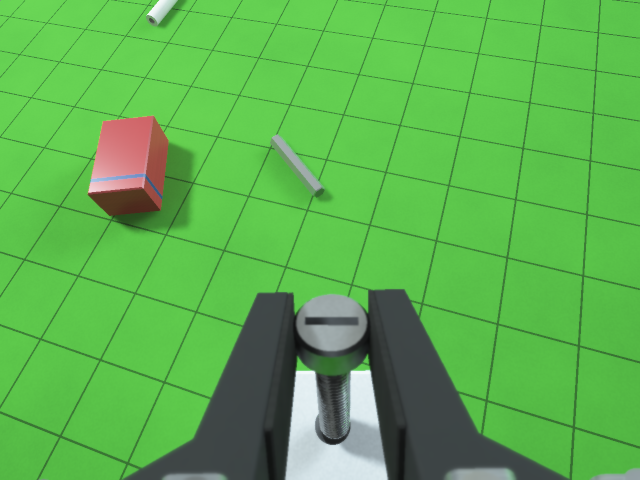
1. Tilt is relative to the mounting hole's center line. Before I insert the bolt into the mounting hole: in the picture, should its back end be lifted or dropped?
Dropped
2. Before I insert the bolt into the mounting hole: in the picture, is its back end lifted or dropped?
Lifted
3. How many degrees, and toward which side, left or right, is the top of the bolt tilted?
2.1 degrees, right
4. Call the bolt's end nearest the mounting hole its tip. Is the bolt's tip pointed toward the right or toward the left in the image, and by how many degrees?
Toward the left, 2.1°
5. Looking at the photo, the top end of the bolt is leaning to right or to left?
right
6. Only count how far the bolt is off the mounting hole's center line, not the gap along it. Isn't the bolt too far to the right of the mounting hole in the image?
Yes
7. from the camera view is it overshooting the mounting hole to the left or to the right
to the right
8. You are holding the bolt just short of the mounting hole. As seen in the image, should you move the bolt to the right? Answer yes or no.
No
